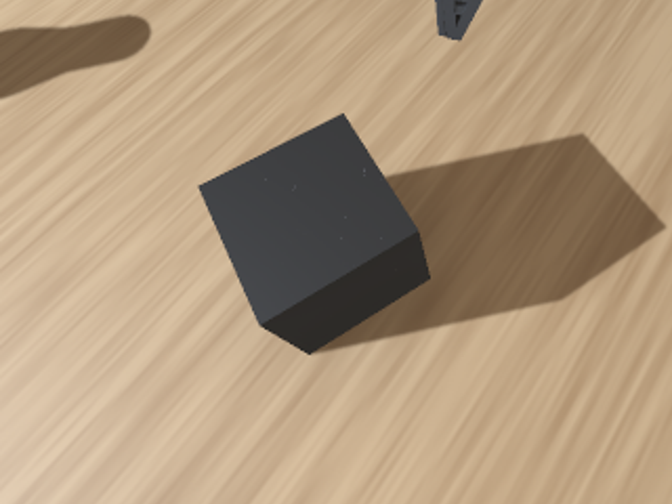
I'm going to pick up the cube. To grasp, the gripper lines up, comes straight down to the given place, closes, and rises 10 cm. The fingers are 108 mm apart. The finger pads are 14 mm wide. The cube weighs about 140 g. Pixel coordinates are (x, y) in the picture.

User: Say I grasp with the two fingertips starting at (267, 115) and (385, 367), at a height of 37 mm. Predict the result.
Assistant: It's held firmly, and lifts cleanly.
